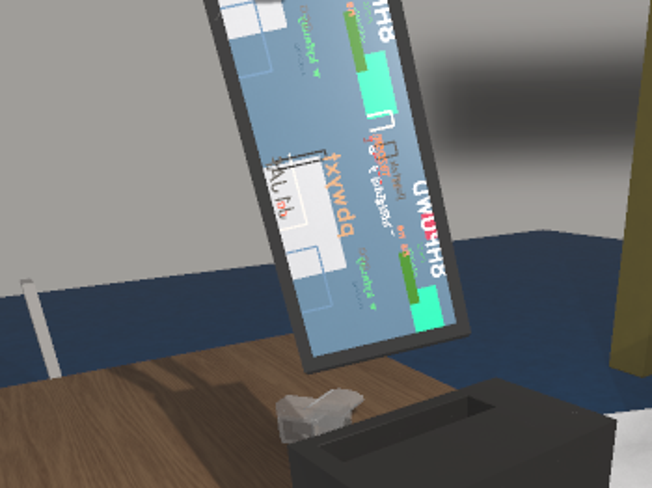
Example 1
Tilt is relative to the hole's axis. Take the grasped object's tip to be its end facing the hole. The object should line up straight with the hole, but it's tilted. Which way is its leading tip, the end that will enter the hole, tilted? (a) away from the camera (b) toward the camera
b

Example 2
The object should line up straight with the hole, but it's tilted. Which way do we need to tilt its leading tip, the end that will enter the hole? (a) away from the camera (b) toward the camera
a

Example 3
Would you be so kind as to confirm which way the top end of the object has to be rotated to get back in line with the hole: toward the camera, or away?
Toward

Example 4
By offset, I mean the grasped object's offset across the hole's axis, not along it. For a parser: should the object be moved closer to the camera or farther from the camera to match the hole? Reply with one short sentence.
It should be moved closer to the camera.

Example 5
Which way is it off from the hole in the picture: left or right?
Left

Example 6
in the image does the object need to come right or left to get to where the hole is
right

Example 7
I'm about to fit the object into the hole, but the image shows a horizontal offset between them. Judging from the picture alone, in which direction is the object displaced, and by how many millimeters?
Left, 6.5 mm.

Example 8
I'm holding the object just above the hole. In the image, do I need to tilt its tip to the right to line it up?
No
